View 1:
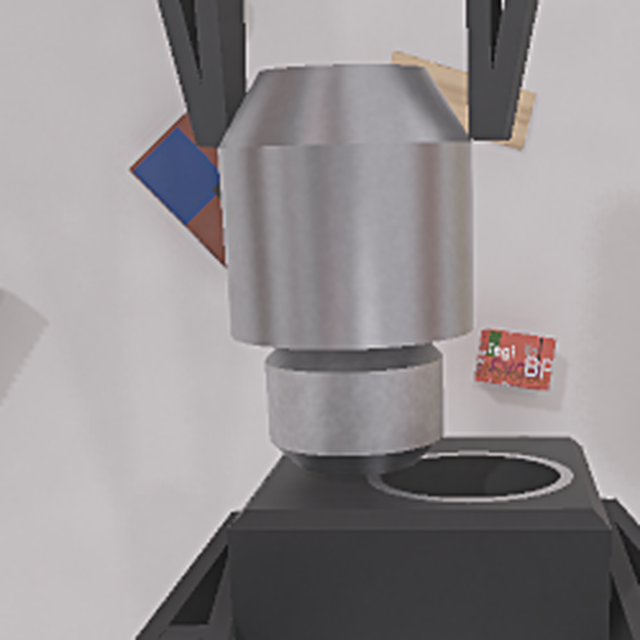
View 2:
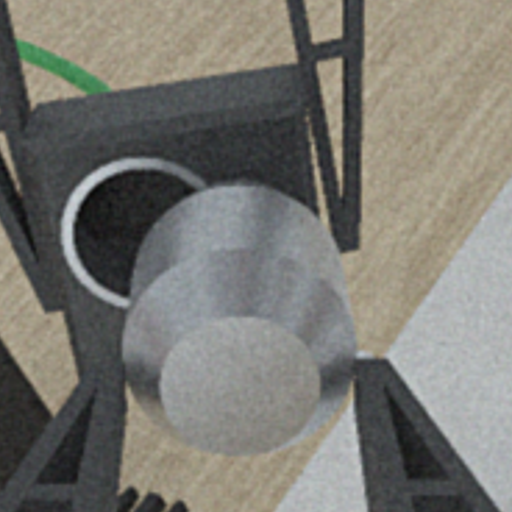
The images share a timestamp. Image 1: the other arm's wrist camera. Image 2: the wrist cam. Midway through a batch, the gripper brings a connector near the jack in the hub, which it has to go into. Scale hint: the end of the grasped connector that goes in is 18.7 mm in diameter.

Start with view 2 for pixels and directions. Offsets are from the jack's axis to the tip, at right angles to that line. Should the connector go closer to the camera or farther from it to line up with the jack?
Farther
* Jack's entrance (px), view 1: [469, 475]
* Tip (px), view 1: [358, 459]
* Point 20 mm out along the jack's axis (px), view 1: [468, 284]
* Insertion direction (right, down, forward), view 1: [0.02, 0.96, 0.28]
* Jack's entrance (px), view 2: [144, 236]
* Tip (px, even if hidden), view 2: [237, 240]
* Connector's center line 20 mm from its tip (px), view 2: [238, 306]
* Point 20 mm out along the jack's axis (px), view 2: [134, 305]
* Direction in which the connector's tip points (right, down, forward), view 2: [0.02, -0.47, 0.88]
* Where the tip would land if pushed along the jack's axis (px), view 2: [237, 236]
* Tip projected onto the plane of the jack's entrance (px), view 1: [358, 471]
